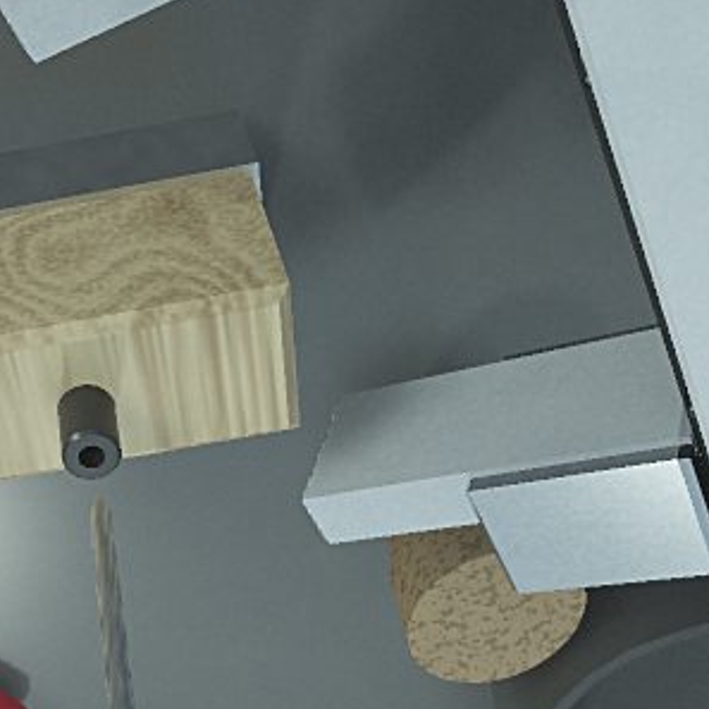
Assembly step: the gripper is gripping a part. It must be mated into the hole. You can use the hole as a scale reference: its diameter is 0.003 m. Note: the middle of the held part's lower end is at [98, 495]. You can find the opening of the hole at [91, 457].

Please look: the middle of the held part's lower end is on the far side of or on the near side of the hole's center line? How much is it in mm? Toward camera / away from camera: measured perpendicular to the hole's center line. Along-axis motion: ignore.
near side, 2.4 mm
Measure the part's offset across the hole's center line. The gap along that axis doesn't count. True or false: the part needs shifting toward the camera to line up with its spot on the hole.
False
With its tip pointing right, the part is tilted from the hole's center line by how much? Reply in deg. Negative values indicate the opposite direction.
0
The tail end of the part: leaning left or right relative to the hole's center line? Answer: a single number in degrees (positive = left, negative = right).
0
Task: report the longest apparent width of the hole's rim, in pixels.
27 px
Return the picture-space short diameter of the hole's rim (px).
23 px
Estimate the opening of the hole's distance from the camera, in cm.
14.1 cm
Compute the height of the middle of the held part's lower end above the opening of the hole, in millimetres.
10.2 mm
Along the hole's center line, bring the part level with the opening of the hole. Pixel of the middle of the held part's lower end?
[91, 438]
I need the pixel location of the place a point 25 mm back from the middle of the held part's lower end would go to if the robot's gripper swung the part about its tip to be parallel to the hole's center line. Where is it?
[117, 667]
